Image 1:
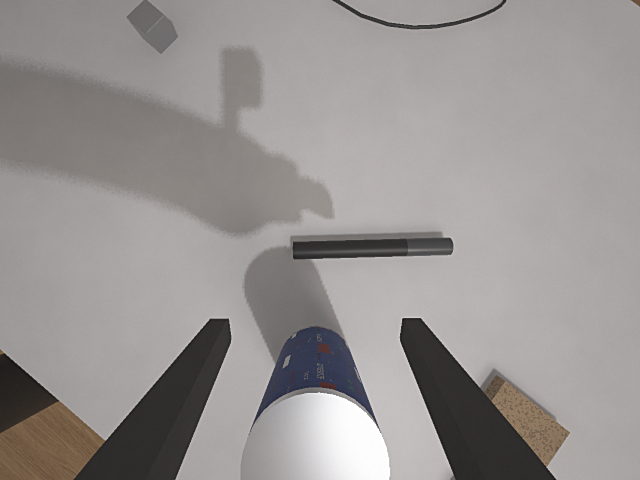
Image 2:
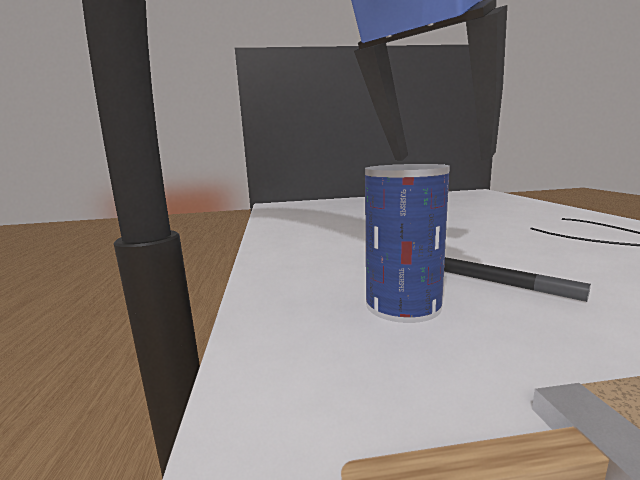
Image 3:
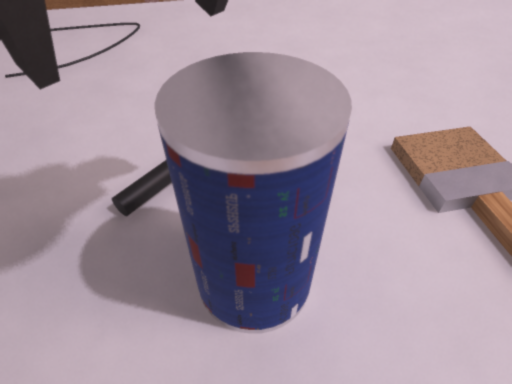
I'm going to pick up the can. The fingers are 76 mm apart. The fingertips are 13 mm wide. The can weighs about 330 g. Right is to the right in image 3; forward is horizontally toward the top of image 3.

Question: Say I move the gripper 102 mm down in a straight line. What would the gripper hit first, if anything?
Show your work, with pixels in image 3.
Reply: Path of the gripper's tip: (136, 36) to (177, 201)
Height above the table: 125 mm to 24 mm
After 97 mm, the body of the gripper hits the can at (168, 135).
Answer: The can
